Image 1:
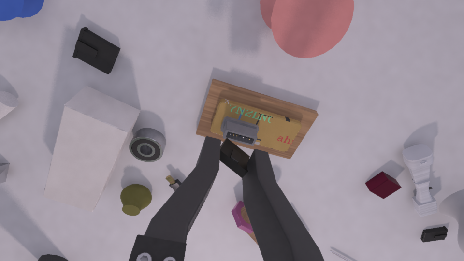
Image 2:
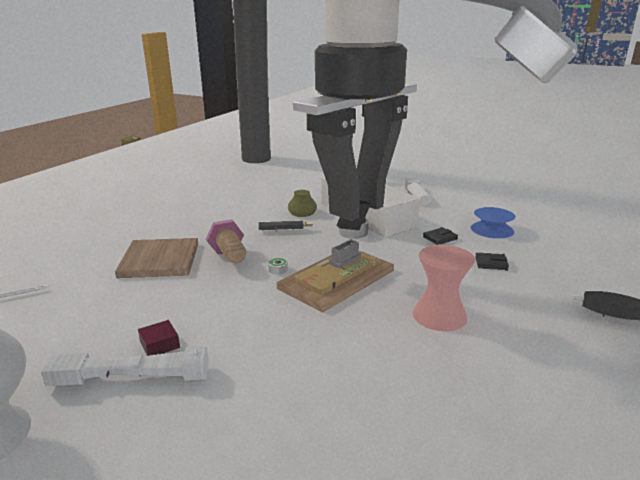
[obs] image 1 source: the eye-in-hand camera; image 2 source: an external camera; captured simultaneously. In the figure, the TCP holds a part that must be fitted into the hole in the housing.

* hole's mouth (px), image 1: (240, 138)
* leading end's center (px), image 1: (236, 149)
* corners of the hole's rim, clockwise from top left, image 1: (227, 131), (254, 138), (251, 144), (225, 137)
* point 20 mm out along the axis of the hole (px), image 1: (241, 156)
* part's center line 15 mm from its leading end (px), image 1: (233, 157)
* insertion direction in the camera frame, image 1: [0.00, -0.58, 0.81]
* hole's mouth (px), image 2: (345, 244)
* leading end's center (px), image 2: (347, 228)
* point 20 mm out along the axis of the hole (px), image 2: (345, 222)
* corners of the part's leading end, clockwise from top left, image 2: (336, 225), (356, 227), (359, 230), (339, 228)
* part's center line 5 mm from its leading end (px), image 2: (350, 222)
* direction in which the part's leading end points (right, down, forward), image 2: [-0.34, 0.84, 0.42]
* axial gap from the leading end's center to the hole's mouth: 14 mm
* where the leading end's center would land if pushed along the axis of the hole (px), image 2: (347, 243)
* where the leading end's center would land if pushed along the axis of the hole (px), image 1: (235, 137)
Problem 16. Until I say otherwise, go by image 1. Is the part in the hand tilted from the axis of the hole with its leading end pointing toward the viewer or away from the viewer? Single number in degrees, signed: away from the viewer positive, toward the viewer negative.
+19
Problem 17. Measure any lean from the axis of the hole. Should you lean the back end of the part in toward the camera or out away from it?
away
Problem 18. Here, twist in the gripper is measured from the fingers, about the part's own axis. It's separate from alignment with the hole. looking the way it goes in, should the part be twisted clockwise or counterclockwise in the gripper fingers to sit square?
counterclockwise
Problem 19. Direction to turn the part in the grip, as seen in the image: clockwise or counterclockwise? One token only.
counterclockwise
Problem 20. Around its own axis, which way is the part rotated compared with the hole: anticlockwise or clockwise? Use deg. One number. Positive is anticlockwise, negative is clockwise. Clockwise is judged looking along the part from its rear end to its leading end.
-18
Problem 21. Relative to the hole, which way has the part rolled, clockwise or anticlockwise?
clockwise
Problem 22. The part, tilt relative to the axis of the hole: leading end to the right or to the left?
right
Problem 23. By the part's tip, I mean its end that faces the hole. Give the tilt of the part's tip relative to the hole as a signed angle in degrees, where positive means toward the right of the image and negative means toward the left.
+8°
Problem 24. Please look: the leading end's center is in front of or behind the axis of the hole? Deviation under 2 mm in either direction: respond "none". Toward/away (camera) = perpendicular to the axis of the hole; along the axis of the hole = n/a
none
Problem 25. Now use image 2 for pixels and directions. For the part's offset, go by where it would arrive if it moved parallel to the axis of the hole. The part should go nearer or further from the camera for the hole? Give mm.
Nearer, 3 mm.
